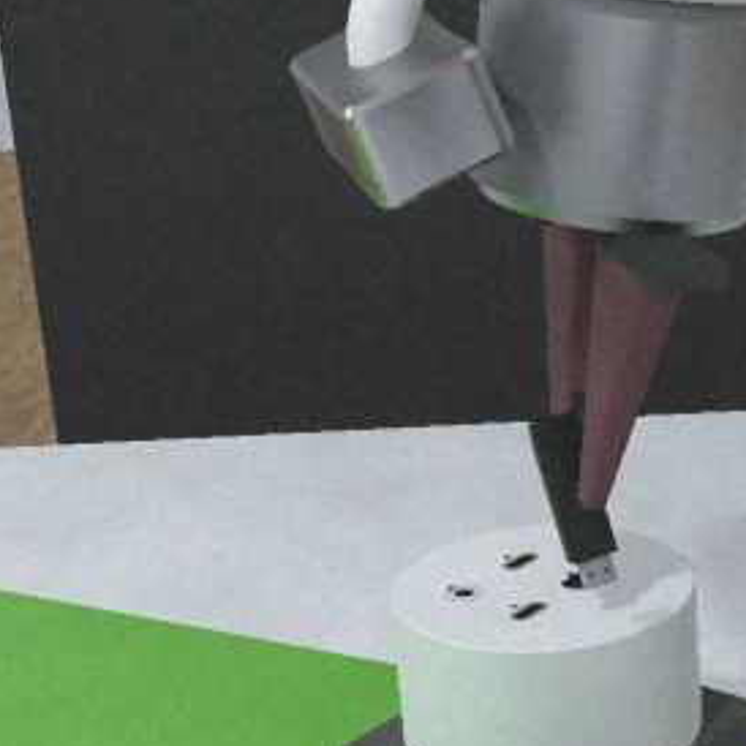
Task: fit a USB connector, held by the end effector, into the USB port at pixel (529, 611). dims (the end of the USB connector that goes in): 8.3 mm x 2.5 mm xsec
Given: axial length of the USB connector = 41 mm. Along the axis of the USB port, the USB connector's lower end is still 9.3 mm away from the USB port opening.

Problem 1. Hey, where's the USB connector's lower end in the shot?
(601,585)
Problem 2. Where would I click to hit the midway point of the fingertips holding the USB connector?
(578,491)
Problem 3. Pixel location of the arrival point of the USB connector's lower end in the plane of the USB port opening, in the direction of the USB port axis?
(603,621)
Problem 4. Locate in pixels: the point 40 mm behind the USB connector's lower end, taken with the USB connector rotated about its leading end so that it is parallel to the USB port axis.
(592,425)
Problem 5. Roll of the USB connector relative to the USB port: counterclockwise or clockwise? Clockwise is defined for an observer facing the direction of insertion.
Clockwise
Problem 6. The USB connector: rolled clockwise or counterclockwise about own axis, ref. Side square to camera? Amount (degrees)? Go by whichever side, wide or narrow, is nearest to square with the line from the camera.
Hard to tell from this view: probably between 7 degrees clockwise and 30 degrees counterclockwise. I'd look again from closer, or from another side.
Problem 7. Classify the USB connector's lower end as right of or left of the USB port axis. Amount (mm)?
Right, 17.5 mm
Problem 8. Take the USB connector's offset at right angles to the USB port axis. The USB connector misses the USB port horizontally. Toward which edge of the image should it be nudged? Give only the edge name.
left
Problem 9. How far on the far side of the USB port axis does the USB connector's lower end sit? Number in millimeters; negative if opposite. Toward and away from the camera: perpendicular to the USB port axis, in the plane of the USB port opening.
-8.3
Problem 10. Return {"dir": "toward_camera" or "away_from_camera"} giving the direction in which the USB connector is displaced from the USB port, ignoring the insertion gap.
{"dir": "toward_camera"}
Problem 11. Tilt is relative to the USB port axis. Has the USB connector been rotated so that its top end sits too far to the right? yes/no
no
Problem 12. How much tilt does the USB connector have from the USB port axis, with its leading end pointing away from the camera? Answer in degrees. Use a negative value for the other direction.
-14
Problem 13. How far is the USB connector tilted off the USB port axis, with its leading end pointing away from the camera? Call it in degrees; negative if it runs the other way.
-14
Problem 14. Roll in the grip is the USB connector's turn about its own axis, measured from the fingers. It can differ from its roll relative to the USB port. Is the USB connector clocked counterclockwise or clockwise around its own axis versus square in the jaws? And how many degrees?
Hard to tell from this view: probably between 7 degrees clockwise and 29 degrees counterclockwise. I'd look again from closer, or from another side.
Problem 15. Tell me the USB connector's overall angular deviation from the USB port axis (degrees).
19 degrees
